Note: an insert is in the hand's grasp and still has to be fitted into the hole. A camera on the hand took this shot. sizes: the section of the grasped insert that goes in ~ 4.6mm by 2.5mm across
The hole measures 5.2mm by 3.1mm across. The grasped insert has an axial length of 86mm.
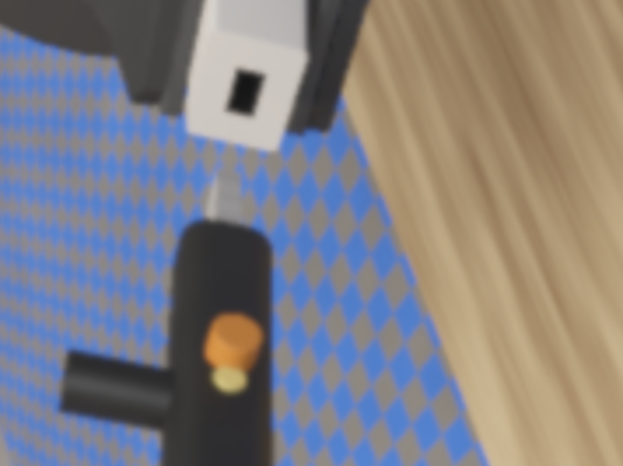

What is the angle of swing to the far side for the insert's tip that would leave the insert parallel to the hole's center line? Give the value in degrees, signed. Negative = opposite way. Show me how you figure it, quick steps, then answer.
If it were straight, the insert would be seen about 40° from end-on
It's seen about 36° from end-on
Its tail end leans 40 - 36 = 4° to the near side, so its tip points to the far side
Answer: -4
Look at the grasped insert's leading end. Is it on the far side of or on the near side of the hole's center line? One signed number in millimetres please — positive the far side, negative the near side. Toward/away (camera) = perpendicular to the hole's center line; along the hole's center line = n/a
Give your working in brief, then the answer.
Tip at x=224, y=189, hole at x=245, y=93
Gap along the axis ≈ 10.5 mm
Pushed straight in, it lands at x=226, y=116
Its miss has a component of 24.0 px to the far side
Scale that way ≈ 8.74 px/mm
Offset = 24.0 / 8.74 = 2.7 mm
Answer: +2.7
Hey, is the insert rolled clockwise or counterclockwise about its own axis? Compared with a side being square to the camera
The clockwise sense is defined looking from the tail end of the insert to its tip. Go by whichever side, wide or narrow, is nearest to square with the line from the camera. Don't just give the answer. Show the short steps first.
Across its tip, its midline runs from x=211, y=186 to x=236, y=191
Square to the camera, that would run from x=211, y=188 to x=236, y=189
So it's rolled about 12° clockwise
Answer: clockwise
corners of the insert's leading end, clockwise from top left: x=217, y=166, x=242, y=171, x=230, y=211, x=206, y=205
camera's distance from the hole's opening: 15.1 cm
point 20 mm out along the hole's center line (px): x=242, y=236
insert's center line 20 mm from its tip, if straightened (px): x=220, y=342
